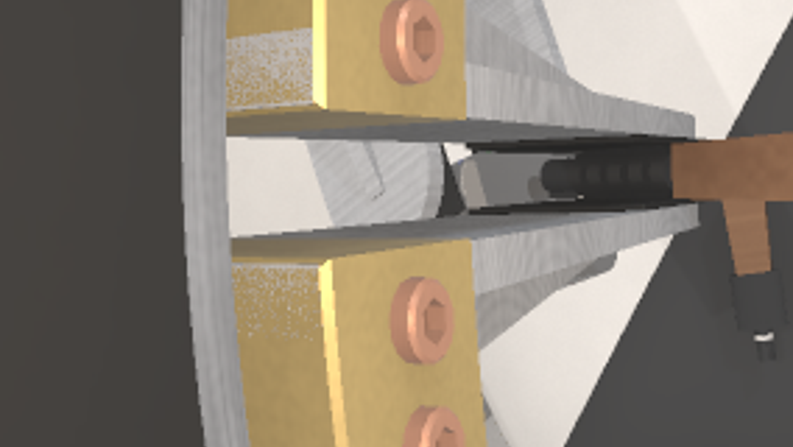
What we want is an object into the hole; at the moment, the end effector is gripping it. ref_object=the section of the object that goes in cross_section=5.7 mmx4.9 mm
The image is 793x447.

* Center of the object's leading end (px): (550, 176)
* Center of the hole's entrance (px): (538, 191)
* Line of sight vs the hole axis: 56°

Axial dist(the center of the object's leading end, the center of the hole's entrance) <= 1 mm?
No
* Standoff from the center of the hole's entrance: 7.2 mm
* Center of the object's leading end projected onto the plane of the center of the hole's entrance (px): (513, 192)

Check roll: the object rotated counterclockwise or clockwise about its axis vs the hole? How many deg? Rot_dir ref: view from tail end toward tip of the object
Unclear from this view: somewhere between 14° clockwise and 19° counterclockwise. I'd look again from closer, or from another side.

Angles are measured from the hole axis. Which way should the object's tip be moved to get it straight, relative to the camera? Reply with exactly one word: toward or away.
toward

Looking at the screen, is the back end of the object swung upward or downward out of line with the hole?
downward

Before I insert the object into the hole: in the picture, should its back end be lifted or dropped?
Lifted

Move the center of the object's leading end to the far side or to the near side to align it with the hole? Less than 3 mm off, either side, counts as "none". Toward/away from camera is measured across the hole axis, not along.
Far side

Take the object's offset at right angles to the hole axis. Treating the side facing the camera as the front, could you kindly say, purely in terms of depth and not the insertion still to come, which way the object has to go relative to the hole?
Toward the back
